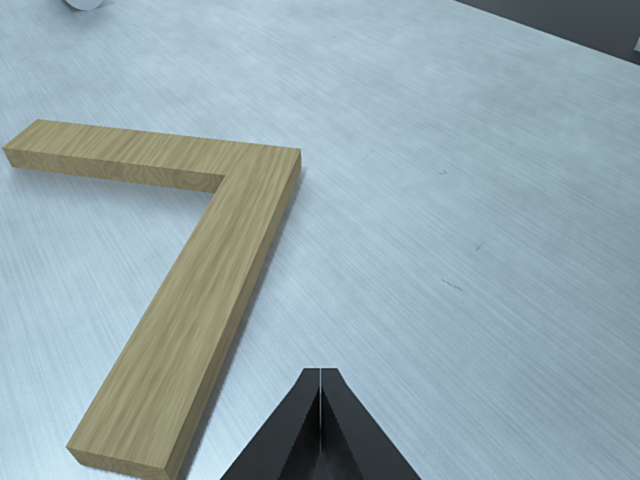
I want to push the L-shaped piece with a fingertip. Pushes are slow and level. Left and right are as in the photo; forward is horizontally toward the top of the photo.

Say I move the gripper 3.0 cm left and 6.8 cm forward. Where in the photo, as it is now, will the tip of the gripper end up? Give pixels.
(245, 240)

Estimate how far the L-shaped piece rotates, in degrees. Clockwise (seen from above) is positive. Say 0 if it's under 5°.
0
